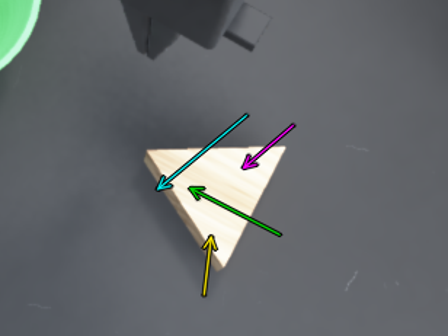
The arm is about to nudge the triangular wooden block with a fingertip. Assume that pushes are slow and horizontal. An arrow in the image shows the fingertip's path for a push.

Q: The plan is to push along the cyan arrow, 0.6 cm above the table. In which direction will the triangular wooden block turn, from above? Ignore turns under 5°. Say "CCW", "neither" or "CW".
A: CCW
